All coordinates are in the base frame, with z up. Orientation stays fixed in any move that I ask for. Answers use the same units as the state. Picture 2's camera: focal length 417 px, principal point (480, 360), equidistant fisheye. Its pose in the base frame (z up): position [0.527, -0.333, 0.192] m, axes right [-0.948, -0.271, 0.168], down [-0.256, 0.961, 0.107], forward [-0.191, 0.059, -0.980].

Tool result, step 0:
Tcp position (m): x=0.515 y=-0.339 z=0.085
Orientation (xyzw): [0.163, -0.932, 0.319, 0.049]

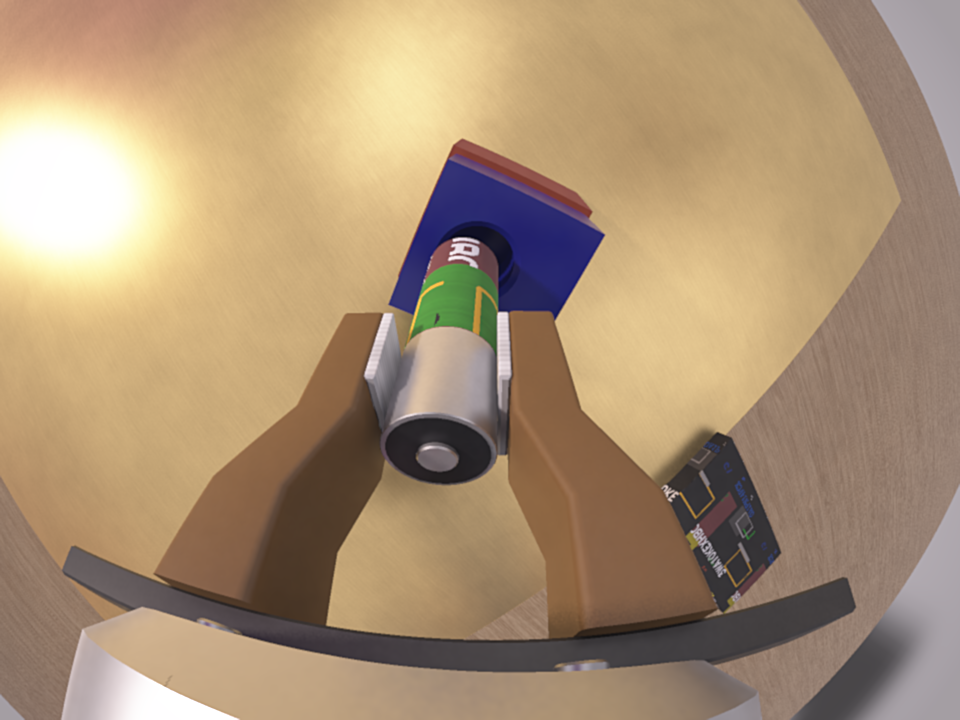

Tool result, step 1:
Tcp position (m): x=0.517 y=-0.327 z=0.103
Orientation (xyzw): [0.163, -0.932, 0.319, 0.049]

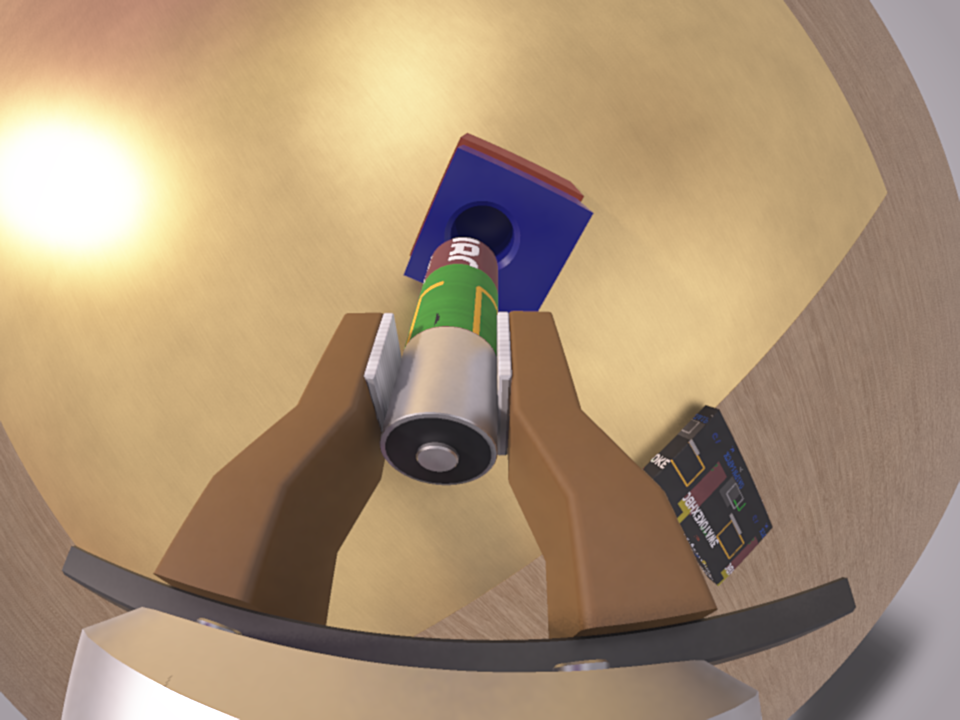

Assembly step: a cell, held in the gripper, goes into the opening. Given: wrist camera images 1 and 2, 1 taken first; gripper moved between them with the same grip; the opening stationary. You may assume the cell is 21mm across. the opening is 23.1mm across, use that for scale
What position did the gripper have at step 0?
x=0.515 y=-0.339 z=0.085
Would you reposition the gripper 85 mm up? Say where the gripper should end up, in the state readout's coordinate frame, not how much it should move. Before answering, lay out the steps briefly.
Now at x=0.517 y=-0.327 z=0.103
Move by x=0.000 y=0.000 z=0.085
x: 0.517 + 0.000 = 0.517
y: -0.327 + 0.000 = -0.327
z: 0.103 + 0.085 = 0.188
=> x=0.517 y=-0.327 z=0.188
